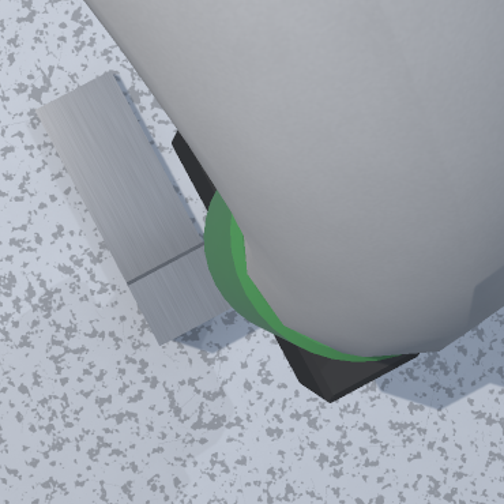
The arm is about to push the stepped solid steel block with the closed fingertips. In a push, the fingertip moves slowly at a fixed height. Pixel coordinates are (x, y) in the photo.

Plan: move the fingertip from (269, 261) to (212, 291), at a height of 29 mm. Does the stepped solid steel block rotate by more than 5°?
Yes
